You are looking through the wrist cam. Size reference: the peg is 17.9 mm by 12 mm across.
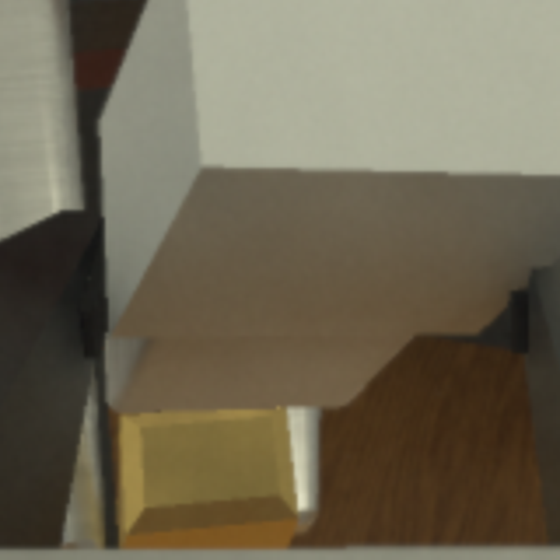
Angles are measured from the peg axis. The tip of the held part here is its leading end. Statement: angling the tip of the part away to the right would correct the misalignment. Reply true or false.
true

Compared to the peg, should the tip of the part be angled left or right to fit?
Right.

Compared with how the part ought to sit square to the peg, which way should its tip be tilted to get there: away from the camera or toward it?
Away from the camera

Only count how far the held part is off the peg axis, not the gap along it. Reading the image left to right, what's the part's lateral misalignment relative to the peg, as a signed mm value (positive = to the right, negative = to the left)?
-1.0 mm

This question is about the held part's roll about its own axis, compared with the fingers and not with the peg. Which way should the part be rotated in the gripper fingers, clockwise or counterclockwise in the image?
Clockwise

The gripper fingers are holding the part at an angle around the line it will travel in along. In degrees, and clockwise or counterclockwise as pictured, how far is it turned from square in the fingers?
8 degrees, counterclockwise

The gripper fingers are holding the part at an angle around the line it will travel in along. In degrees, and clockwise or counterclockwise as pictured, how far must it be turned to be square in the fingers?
8 degrees, clockwise

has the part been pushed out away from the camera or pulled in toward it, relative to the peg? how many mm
pushed out away from the camera, 4.3 mm

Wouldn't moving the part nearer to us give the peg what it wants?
Yes
